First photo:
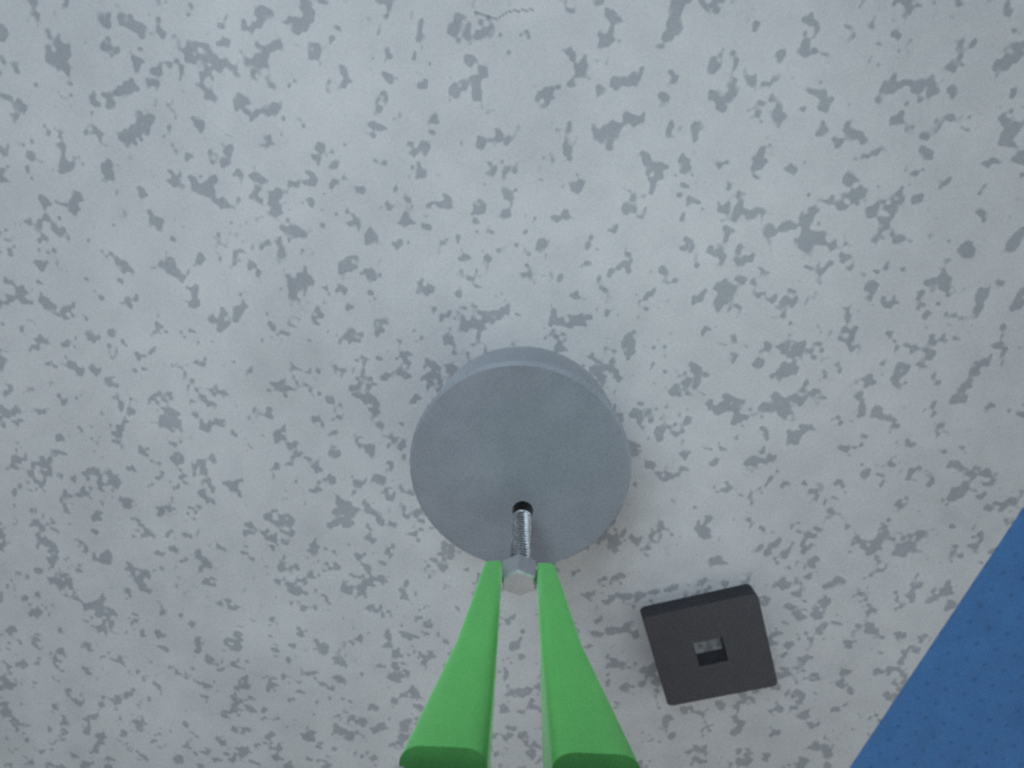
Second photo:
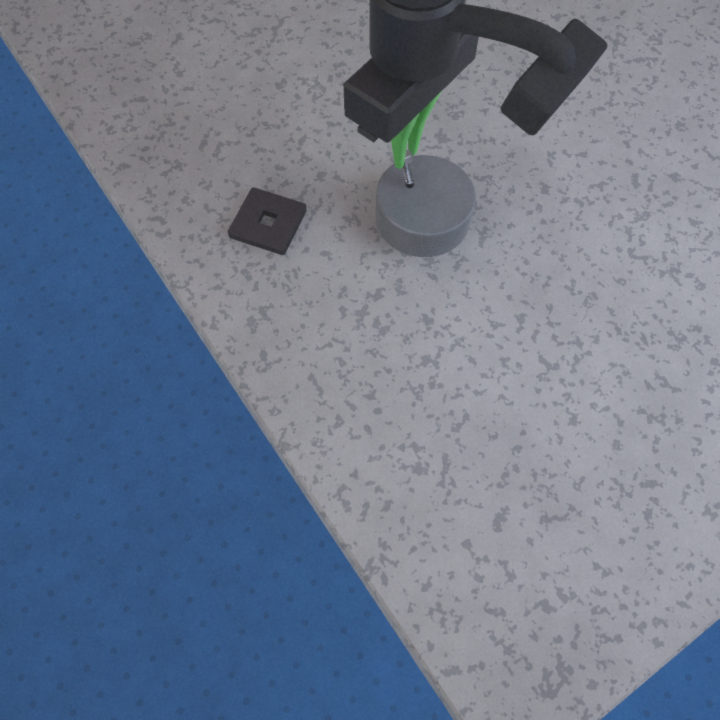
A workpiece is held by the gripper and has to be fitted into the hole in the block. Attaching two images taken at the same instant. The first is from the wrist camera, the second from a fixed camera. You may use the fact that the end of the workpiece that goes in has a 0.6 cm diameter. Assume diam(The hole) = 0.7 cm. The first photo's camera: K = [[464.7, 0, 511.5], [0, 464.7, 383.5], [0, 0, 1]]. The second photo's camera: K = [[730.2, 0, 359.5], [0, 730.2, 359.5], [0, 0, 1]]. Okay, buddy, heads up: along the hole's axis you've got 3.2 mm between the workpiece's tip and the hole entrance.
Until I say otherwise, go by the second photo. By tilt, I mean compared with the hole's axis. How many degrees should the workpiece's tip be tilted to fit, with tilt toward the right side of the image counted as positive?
-13°
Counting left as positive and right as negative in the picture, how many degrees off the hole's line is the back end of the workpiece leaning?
13°
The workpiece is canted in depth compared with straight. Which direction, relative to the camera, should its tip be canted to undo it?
Away from the camera
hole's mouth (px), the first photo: [522, 510]
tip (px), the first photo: [522, 516]
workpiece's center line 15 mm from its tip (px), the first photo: [520, 553]
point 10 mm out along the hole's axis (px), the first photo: [521, 527]
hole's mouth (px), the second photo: [409, 184]
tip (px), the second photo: [409, 181]
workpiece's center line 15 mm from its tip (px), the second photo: [406, 165]
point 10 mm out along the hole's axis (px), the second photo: [410, 175]
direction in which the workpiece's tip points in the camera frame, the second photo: [0.20, 0.56, 0.81]
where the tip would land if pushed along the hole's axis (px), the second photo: [409, 184]
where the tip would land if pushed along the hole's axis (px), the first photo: [522, 511]
